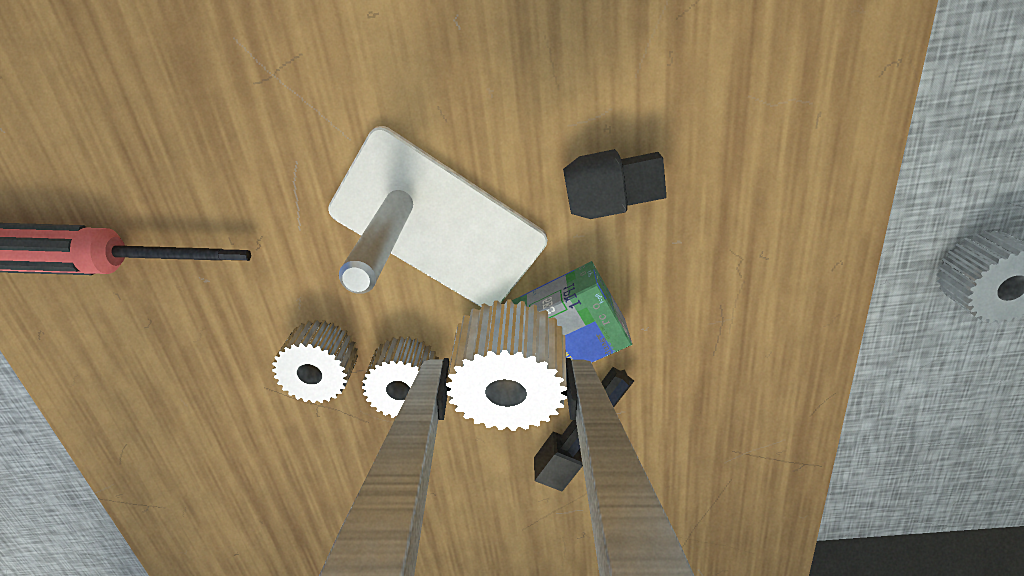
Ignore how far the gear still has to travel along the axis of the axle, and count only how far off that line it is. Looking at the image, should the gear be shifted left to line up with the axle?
Yes
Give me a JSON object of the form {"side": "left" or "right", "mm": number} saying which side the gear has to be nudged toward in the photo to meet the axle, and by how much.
{"side": "left", "mm": 42.2}
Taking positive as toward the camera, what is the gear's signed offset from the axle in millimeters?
-1.7 mm
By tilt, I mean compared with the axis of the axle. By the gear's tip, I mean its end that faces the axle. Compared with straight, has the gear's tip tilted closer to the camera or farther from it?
Closer to the camera.
